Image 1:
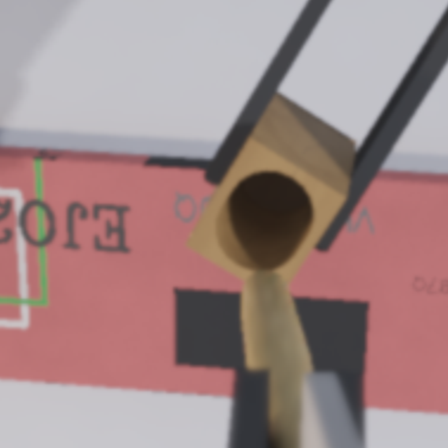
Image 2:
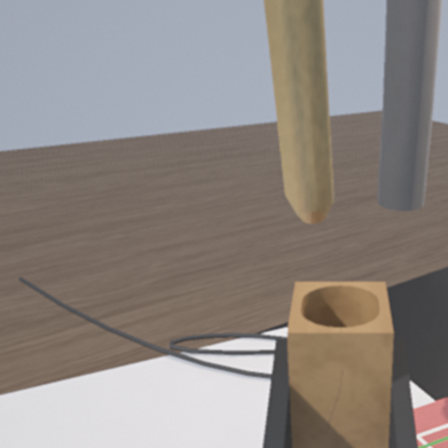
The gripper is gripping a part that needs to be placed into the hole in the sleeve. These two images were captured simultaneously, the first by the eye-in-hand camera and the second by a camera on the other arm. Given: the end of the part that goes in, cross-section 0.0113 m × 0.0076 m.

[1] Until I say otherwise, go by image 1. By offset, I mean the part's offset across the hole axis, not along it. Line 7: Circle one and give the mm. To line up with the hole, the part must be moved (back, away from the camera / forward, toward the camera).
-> Forward, toward the camera, 6.9 mm
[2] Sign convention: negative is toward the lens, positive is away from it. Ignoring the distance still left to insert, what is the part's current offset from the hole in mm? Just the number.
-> 6.9
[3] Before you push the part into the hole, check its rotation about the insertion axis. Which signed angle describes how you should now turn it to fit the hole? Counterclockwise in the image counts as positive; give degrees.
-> -30°
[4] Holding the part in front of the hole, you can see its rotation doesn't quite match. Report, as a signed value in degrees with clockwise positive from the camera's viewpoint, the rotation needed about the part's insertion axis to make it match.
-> +30 degrees
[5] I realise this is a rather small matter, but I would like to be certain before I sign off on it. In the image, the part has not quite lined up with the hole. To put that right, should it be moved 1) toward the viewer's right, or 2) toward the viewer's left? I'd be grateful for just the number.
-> 2
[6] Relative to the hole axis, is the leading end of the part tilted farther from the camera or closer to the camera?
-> farther
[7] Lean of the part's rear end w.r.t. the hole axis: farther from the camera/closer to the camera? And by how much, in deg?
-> 13° closer
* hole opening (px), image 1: [264, 221]
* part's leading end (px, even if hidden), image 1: [264, 299]
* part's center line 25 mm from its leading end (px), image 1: [271, 332]
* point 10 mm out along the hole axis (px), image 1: [257, 240]
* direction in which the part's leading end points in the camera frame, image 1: [-0.08, -0.24, 0.97]
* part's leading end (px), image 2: [311, 215]
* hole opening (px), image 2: [340, 305]
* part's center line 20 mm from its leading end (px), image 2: [302, 114]
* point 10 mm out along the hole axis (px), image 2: [340, 257]
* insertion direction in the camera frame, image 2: [0.00, 0.88, 0.47]
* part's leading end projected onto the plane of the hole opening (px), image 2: [312, 293]
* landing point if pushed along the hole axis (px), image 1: [275, 264]
